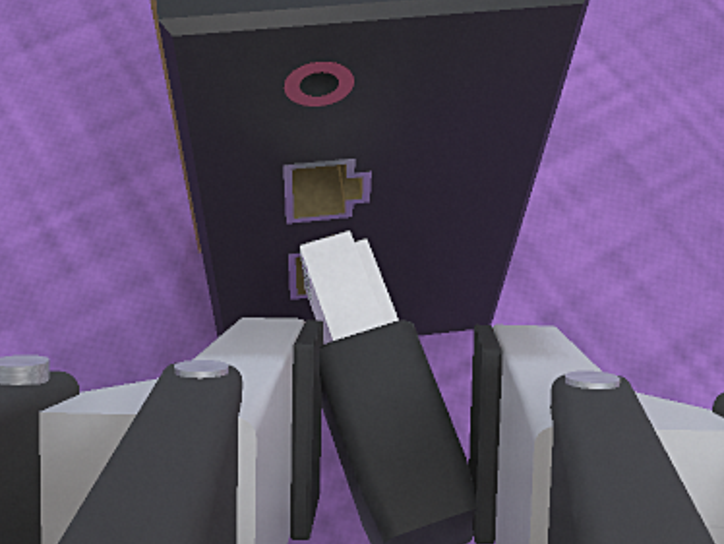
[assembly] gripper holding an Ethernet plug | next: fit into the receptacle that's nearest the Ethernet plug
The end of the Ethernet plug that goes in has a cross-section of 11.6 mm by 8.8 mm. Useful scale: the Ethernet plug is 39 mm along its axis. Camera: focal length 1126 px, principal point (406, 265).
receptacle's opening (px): (319, 192)
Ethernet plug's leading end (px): (326, 258)
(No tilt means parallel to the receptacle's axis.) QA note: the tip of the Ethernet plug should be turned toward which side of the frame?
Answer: Right
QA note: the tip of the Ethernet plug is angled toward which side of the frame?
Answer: Left
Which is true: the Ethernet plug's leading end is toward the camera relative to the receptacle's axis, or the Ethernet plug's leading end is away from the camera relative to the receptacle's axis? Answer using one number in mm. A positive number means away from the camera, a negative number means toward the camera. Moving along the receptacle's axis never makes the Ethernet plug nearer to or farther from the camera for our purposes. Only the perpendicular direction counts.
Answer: 4.6
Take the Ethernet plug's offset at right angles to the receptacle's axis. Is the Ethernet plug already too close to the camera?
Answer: No
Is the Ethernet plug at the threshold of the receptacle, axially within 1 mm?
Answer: no
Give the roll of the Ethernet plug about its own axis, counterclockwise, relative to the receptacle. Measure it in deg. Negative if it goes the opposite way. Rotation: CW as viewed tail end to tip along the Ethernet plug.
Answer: 2.7
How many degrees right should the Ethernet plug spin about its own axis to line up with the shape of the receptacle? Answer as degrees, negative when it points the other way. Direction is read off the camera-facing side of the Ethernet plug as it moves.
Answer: 2.7
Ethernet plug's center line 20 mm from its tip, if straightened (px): (346, 402)
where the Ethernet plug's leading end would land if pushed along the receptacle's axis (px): (319, 210)
